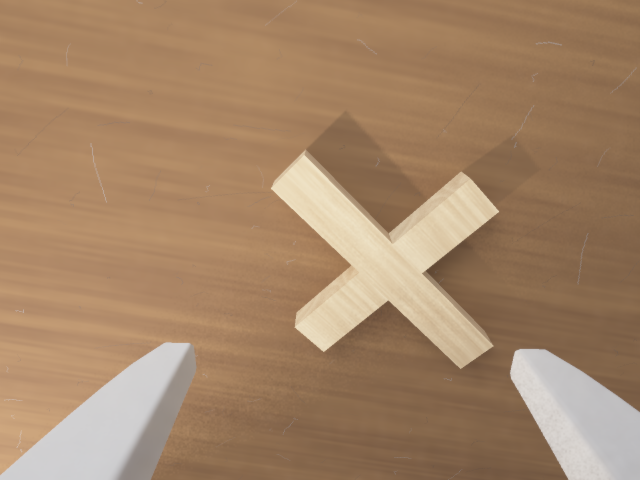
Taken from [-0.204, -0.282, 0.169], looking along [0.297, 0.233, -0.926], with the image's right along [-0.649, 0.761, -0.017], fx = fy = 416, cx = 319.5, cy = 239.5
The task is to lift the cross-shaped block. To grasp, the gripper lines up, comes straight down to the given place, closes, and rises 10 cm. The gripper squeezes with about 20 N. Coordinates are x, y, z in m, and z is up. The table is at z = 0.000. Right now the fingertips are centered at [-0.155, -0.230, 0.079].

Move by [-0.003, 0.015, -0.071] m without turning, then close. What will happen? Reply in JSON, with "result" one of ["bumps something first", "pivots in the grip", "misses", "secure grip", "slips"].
{"result": "secure grip"}

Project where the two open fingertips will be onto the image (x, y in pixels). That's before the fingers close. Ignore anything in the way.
[278, 265] and [473, 268]

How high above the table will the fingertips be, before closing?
0.008 m

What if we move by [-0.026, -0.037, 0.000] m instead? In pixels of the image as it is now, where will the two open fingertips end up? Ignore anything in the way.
[125, 197] and [497, 202]

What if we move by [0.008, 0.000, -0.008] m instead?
[188, 355] and [480, 360]

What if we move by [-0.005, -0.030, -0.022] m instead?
[140, 244] and [427, 248]
